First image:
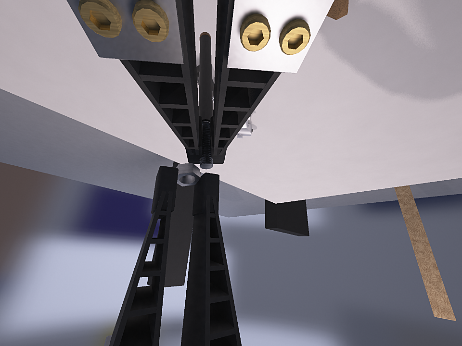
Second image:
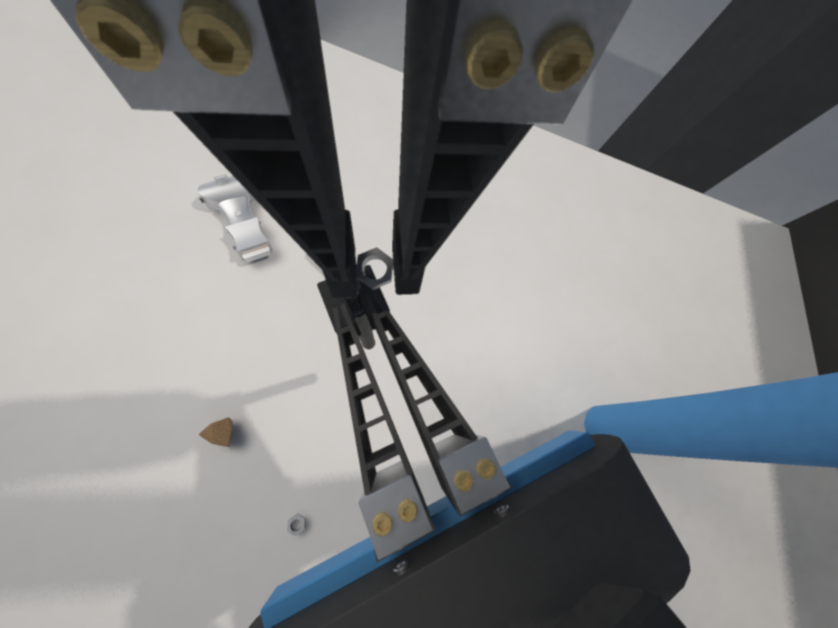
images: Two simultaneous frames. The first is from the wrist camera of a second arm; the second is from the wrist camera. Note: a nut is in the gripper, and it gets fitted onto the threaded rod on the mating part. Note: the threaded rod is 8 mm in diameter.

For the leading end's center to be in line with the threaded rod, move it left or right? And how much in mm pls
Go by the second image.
Left, 10.9 mm
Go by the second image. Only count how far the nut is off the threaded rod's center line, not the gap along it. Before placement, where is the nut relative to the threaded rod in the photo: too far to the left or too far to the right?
It's too far to the right.
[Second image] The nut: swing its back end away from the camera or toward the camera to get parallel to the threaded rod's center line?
Away
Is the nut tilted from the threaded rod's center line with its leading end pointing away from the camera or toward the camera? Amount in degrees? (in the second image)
Away, 12 deg
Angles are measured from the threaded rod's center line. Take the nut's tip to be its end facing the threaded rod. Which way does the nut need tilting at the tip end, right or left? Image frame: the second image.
Left
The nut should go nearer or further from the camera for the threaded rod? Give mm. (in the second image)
Nearer, 2.6 mm.
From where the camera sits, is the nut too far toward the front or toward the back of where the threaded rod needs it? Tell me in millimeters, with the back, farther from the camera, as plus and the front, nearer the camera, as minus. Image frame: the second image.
+2.6 mm
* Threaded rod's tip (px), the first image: (206, 166)
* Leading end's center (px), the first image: (186, 169)
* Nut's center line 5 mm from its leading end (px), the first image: (187, 177)
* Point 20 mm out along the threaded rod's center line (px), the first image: (206, 199)
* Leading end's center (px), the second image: (375, 270)
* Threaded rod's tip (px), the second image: (348, 284)
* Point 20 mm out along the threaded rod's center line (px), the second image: (341, 261)
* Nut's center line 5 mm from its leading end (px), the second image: (374, 268)
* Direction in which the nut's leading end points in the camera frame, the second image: [-0.07, 0.04, 1.00]
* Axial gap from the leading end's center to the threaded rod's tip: 1.7 mm
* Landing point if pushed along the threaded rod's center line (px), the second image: (376, 272)
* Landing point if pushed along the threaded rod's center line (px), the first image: (186, 167)
